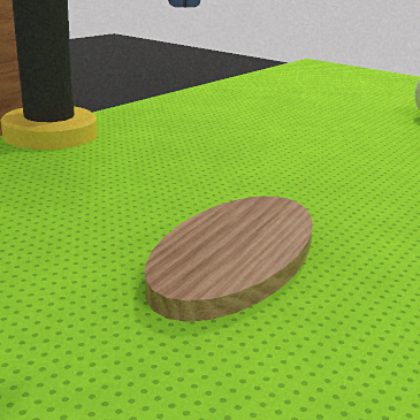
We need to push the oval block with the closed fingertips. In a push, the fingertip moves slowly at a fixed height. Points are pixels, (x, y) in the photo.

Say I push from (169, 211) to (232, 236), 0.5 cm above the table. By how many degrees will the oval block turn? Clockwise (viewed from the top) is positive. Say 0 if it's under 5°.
16
